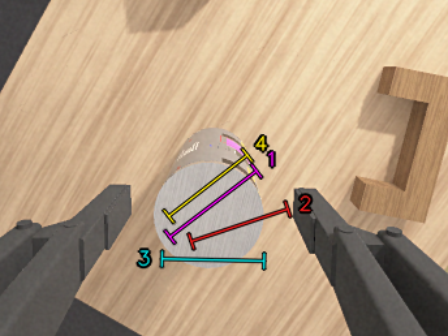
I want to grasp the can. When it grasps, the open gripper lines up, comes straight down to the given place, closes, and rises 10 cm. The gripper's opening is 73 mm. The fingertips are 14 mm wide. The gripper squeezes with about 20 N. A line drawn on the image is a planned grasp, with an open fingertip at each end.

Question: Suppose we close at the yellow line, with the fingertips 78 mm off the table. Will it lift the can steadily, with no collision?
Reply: Yes
